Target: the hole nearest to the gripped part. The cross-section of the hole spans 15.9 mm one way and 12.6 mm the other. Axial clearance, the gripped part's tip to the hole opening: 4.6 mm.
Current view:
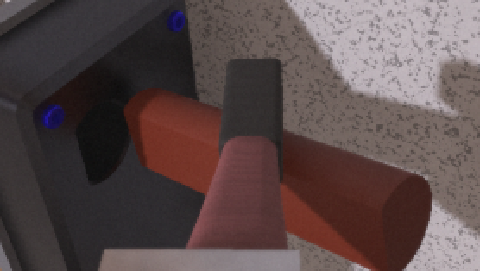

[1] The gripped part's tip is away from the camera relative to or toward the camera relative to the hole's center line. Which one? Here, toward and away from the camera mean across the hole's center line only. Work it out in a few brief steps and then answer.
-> Tip at (149, 126), hole at (102, 143)
Gap along the axis ≈ 4.6 mm
Pushed straight in, it lands at (131, 119)
Its miss has a component of 16.8 px away from the camera
Scale that way ≈ 3.17 px/mm
Offset = 16.8 / 3.17 = 5.3 mm
=> Away
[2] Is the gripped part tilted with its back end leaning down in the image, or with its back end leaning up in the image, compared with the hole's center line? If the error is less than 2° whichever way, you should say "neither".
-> neither
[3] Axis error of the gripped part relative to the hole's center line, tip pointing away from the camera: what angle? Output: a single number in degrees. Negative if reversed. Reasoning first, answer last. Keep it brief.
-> If it were straight, the gripped part would be seen about 56° from end-on
It's seen about 43° from end-on
Its back end leans 56 - 43 = 13° toward the camera, so its tip points away from the camera
=> +13
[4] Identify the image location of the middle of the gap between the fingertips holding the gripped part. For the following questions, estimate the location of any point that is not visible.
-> (258, 140)
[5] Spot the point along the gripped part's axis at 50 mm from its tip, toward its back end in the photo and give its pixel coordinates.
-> (371, 214)
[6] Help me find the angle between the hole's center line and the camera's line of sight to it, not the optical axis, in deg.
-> 53°
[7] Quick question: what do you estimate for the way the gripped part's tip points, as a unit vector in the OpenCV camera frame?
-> [-0.69, -0.26, 0.68]
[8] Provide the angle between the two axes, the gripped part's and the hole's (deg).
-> 12°
